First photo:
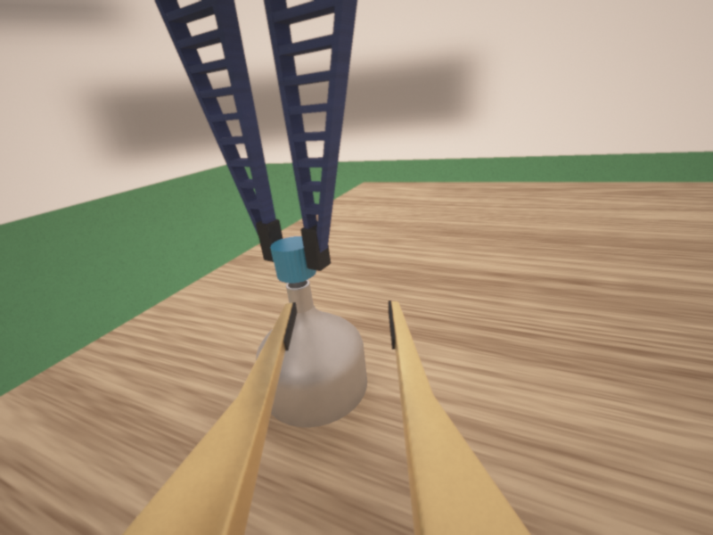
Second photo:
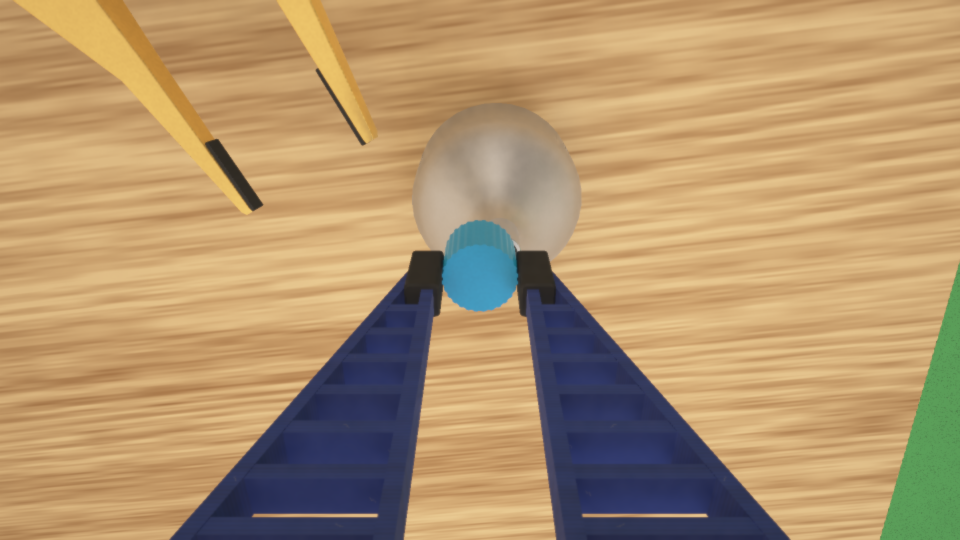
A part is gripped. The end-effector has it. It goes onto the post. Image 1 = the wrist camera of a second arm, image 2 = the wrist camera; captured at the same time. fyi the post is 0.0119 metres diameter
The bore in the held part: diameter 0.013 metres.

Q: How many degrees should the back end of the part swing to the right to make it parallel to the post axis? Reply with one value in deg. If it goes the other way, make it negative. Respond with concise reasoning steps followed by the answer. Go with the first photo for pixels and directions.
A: Leading end at (296, 273)
10 mm back along its center line: (293, 254)
If it were straight, that would be at (293, 254)
The difference has a component of 0.0 px to the left
At about 2.25 px/mm, that's 0.0 / 2.25 = 0.0 mm
Its back end leans asin(0.0 / 10) = 0° that way
So: 0
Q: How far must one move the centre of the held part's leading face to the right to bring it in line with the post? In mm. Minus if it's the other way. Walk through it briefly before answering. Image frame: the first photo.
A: Leading end at (296, 273), post at (297, 283)
Gap along the axis ≈ 9.0 mm
Pushed straight on, it lands at (300, 290)
Its miss has a component of 1.1 px to the right
Scale that way ≈ 2.1 px/mm
Offset = 1.1 / 2.1 = 0.5 mm
So: -0.5
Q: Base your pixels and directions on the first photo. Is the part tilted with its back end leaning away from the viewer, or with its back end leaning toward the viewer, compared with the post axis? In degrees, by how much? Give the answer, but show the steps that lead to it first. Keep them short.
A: Leading end at (296, 273)
10 mm back along its center line: (293, 254)
If it were straight, that would be at (293, 254)
The difference has a component of 0.0 px toward the viewer
At about 0.82 px/mm, that's 0.0 / 0.82 = 0.0 mm
Its back end leans asin(0.0 / 10) = 0° that way
So: 0°
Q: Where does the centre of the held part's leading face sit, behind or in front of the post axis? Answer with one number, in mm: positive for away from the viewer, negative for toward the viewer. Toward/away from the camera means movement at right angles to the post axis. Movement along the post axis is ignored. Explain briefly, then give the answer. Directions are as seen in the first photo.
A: The first photo: leading end at (296, 273), post at (297, 283)
The second photo: leading end at (480, 252), post at (500, 255)
Let g be the gap along the axis, d the offset away from the first photo's camera, and s the offset to the right in the first photo
s ≈ 0.5 mm
In the first photo it looks 4.6 mm out along the axis: 0.89 g + 0.45 d = 4.6
In the second photo it looks -5.3 mm across the axis (right is positive): 0.64 d - 0.77 s = -5.3
Solving: g = 9.1 mm, d = -7.7 mm
So: -7.7
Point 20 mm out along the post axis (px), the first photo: (290, 246)
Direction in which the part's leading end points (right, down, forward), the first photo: [0.09, 0.90, 0.43]
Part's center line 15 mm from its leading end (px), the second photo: (480, 278)
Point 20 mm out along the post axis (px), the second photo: (503, 289)
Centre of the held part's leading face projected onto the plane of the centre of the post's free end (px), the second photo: (480, 238)
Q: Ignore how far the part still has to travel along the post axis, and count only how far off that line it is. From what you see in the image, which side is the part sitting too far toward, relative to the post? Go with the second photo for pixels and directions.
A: The left
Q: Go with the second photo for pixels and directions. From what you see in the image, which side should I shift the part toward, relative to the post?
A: The right
